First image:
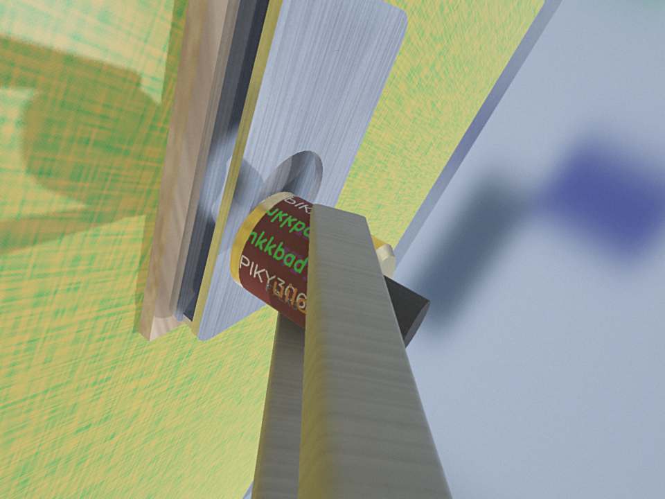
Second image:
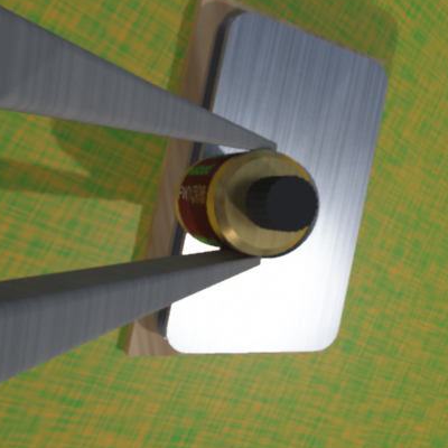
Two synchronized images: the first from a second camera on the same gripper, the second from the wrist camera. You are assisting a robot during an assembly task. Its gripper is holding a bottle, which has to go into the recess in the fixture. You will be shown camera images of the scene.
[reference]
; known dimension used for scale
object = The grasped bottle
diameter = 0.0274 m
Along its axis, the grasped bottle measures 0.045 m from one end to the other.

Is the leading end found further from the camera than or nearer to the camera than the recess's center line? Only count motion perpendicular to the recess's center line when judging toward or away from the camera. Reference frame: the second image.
Nearer
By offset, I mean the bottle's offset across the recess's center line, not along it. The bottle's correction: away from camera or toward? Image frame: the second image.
Away from the camera.
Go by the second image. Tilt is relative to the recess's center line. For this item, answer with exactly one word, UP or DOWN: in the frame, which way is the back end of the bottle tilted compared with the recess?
UP
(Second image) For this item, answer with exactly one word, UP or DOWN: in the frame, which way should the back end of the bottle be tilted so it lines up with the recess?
DOWN
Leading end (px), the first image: (262, 236)
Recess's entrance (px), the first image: (286, 202)
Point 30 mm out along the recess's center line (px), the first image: (364, 255)
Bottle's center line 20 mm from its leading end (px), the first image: (323, 273)
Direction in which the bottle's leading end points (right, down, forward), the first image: [-0.81, -0.46, 0.37]
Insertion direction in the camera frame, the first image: [-0.78, -0.54, 0.31]
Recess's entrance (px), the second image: (272, 207)
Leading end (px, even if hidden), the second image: (220, 201)
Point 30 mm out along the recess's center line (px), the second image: (317, 220)
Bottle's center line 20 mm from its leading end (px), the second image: (248, 202)
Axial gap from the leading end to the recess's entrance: 0.91 cm
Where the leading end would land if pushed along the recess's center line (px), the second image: (209, 197)
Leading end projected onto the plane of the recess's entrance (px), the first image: (238, 219)
